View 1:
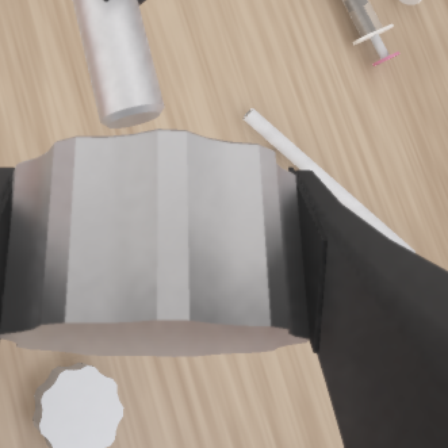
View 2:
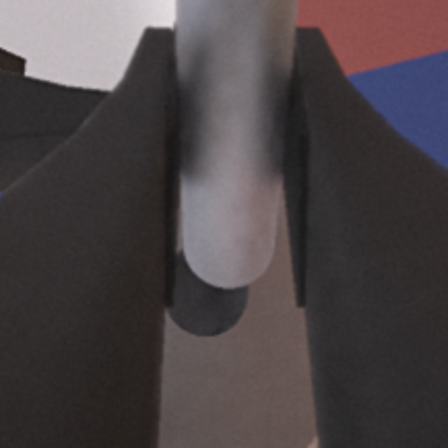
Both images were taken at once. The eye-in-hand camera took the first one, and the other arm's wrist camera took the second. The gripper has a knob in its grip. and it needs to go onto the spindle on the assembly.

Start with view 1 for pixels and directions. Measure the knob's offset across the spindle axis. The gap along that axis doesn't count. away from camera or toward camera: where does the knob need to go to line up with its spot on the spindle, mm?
away from camera, 2.1 mm

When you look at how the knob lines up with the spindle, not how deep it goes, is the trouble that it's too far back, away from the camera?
No

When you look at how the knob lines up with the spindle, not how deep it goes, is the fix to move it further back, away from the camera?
Yes

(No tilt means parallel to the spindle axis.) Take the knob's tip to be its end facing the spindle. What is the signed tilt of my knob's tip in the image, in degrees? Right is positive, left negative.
14°

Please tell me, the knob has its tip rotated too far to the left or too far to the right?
Too far to the right.

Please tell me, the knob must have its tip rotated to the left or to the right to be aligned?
To the left.

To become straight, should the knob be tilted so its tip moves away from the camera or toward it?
It should be tilted so its tip moves toward the camera.

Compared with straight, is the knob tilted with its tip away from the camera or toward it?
It's tilted with its tip away from the camera.

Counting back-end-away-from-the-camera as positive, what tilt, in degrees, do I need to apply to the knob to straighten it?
11 degrees

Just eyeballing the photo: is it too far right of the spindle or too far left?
It's too far right.

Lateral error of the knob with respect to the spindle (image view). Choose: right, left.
Right

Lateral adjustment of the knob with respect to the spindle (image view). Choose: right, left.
Left
